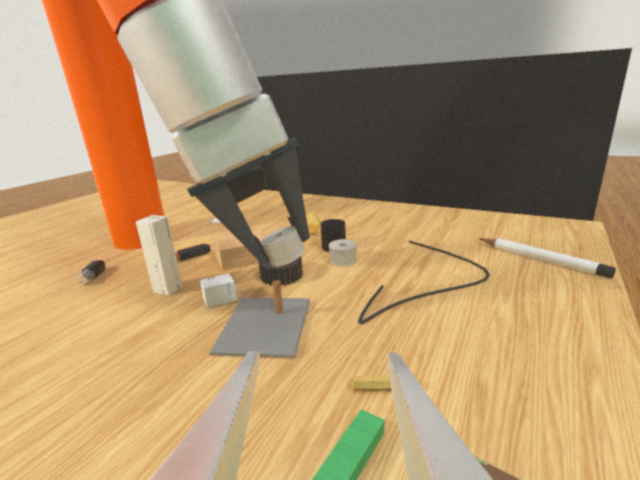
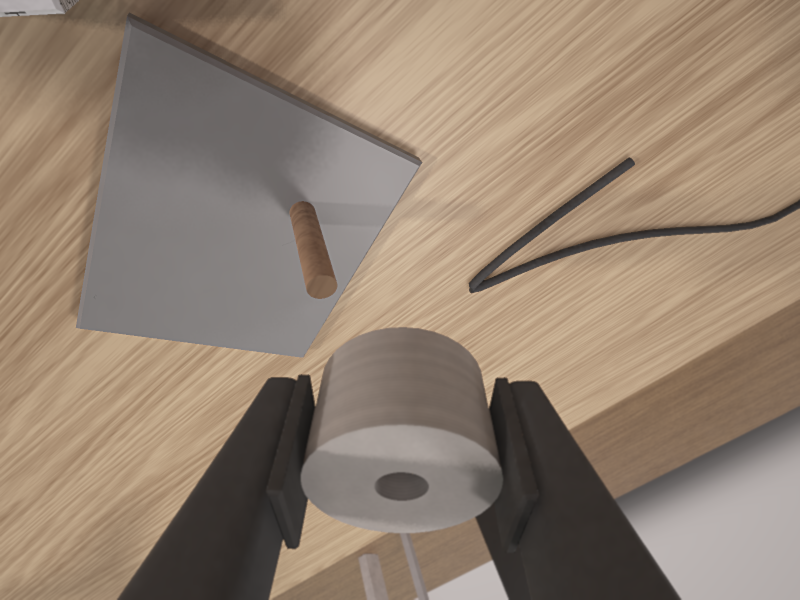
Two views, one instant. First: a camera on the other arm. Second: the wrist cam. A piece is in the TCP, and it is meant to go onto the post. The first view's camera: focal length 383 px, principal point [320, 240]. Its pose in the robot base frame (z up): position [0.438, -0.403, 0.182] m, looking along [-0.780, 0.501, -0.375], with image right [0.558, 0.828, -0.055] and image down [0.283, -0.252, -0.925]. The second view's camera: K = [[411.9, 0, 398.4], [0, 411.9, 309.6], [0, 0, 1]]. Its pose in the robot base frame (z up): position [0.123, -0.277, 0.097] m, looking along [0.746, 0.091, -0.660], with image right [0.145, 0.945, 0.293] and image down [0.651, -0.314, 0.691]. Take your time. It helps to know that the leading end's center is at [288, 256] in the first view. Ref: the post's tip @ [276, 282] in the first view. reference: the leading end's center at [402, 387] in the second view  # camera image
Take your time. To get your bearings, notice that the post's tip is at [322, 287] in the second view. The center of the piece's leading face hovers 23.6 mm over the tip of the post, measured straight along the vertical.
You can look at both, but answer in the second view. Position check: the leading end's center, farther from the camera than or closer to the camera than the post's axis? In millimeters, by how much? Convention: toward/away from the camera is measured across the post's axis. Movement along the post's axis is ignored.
8.1 mm farther
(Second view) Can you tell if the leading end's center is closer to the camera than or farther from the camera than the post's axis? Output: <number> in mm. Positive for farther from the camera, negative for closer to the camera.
8.1
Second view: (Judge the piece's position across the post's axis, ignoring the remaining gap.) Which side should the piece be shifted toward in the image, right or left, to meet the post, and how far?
Left, 9.0 mm
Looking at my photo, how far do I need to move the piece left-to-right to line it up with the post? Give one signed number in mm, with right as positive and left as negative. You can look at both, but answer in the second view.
-9.0 mm
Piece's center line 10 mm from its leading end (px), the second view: [401, 432]
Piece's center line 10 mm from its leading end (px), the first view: [282, 245]
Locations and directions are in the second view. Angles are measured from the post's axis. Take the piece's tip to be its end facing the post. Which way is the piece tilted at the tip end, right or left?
Right
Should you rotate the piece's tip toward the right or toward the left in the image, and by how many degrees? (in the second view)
Toward the left, 16°
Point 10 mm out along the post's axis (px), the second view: [331, 321]
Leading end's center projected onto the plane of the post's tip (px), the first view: [290, 282]
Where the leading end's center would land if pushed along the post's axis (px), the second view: [370, 300]
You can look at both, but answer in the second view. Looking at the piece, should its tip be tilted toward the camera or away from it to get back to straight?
toward
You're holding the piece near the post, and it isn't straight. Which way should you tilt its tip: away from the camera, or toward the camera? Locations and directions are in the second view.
toward
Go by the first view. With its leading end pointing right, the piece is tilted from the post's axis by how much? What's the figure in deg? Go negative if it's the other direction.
19
